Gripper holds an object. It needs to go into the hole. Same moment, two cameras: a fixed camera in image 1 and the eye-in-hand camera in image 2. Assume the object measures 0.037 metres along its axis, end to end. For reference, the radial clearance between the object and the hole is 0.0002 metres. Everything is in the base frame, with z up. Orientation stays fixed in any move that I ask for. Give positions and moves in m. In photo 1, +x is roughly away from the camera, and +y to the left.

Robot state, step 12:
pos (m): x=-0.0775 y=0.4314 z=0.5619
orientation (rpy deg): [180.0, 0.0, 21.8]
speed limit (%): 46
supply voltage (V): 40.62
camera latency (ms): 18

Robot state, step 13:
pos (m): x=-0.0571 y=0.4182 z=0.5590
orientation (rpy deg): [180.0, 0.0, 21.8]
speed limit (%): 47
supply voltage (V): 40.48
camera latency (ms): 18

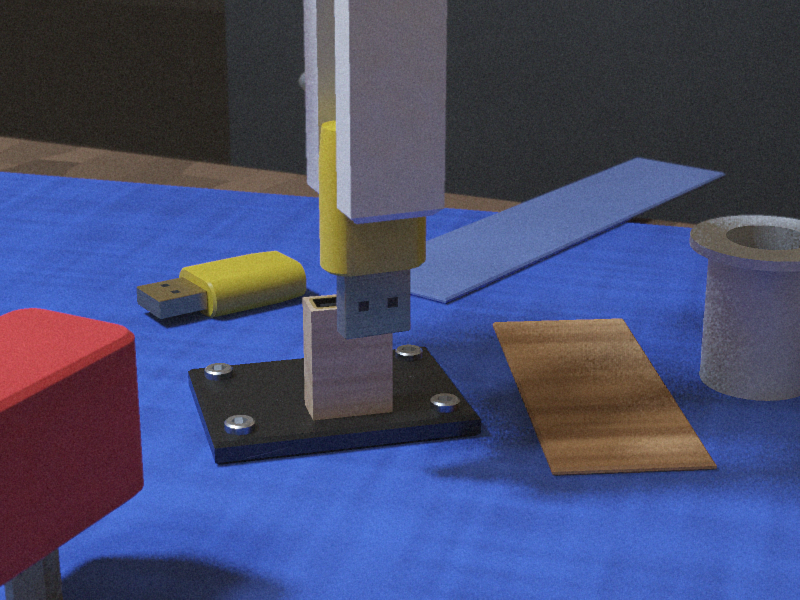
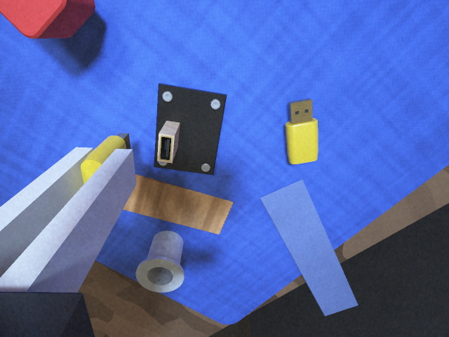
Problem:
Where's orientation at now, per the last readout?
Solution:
[180.0, 0.0, 21.8]
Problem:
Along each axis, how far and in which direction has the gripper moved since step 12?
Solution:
x=0.0204 y=-0.0132 z=-0.0029
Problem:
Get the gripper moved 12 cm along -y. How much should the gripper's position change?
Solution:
x=0.0000 y=-0.1200 z=0.0000
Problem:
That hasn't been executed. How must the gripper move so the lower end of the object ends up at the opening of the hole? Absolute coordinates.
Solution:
x=-0.0385 y=0.4235 z=0.5578
